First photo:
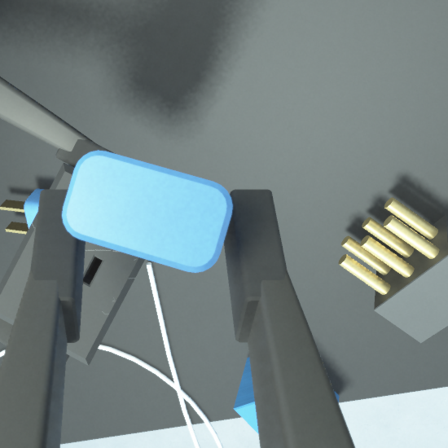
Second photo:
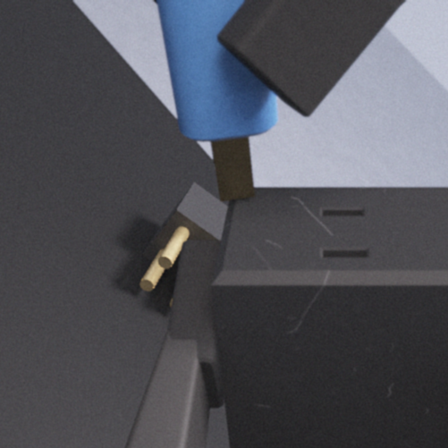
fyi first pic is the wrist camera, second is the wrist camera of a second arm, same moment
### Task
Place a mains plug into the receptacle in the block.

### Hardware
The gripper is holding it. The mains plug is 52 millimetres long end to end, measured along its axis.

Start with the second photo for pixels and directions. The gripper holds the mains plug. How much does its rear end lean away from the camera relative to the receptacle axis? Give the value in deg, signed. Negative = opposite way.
-6

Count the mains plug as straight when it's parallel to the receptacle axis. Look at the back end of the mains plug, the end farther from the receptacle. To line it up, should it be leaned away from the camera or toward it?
Away

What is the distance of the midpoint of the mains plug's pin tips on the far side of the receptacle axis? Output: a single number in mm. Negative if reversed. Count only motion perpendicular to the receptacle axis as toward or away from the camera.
+18

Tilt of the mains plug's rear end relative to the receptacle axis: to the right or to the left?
Left

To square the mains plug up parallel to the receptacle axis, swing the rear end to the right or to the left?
Right

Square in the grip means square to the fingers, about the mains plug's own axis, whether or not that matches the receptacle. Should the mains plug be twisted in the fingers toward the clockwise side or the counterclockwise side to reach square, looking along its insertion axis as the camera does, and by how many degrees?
the counterclockwise side, 16 degrees

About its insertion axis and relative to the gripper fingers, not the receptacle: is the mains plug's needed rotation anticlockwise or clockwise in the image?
anticlockwise

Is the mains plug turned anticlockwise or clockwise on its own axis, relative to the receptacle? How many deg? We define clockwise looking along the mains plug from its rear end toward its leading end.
12° anticlockwise

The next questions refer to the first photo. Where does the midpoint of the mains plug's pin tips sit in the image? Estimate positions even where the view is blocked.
[165, 219]

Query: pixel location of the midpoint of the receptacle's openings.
[69, 259]

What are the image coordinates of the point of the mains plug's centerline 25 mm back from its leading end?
[157, 216]

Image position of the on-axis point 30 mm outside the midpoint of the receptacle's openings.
[49, 273]

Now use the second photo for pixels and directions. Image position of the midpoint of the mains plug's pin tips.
[233, 178]

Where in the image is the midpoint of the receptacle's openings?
[343, 230]

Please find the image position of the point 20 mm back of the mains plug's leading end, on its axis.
[220, 79]

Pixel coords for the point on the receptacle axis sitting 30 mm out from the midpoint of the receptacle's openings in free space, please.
[347, 53]

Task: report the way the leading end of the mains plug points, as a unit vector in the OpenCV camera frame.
[0.02, 0.75, 0.66]

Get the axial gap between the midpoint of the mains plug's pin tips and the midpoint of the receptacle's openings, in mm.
1

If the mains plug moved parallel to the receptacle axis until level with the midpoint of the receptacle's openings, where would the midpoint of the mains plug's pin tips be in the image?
[233, 183]

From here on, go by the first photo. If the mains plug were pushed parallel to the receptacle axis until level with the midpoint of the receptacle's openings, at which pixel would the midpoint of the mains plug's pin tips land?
[165, 219]
